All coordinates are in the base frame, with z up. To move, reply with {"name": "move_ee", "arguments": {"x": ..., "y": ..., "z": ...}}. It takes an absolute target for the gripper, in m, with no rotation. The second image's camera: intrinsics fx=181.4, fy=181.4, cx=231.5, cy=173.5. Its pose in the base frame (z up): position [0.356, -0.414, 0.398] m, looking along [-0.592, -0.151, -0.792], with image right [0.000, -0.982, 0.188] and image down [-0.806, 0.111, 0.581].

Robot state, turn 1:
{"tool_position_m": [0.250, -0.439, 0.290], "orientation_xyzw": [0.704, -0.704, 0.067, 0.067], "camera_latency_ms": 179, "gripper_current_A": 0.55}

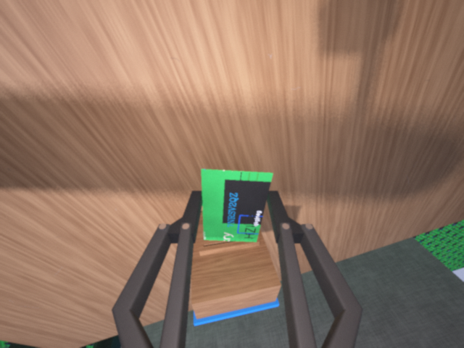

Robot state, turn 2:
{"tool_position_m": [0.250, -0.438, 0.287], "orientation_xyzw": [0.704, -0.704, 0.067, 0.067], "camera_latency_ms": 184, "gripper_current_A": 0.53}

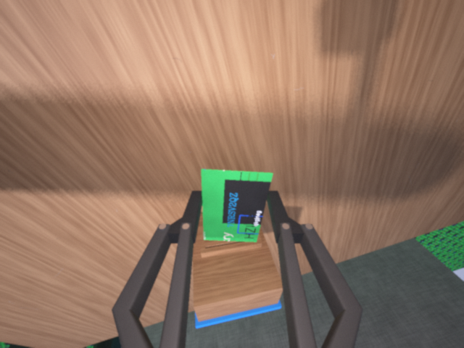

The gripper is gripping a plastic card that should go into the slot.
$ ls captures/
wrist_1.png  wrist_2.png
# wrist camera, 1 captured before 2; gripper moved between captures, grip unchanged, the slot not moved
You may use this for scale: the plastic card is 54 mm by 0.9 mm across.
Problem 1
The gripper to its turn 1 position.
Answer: {"name": "move_ee", "arguments": {"x": 0.250, "y": -0.439, "z": 0.290}}
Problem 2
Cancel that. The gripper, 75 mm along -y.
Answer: {"name": "move_ee", "arguments": {"x": 0.250, "y": -0.513, "z": 0.287}}
